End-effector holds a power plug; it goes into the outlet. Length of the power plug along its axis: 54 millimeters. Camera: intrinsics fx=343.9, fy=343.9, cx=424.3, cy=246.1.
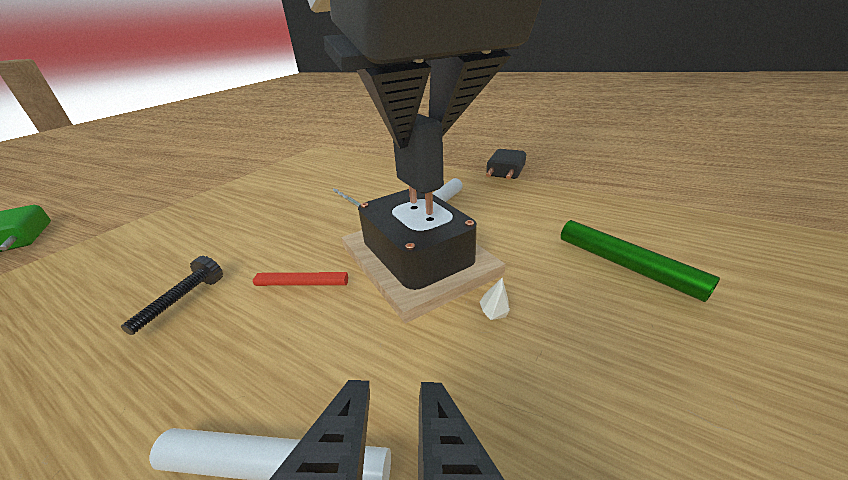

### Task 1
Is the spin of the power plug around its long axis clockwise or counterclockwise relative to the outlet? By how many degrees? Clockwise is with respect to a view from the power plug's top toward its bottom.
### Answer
0 deg

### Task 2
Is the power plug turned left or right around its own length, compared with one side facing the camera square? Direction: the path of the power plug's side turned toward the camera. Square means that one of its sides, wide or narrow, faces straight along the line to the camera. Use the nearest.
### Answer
Right

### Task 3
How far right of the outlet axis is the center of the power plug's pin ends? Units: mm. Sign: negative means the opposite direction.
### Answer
0.0
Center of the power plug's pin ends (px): [421, 207]
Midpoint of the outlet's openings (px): [421, 213]
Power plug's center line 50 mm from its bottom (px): [415, 125]
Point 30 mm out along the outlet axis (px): [418, 167]
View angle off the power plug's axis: 62 deg
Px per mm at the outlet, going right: 1.6
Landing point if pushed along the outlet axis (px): [421, 213]
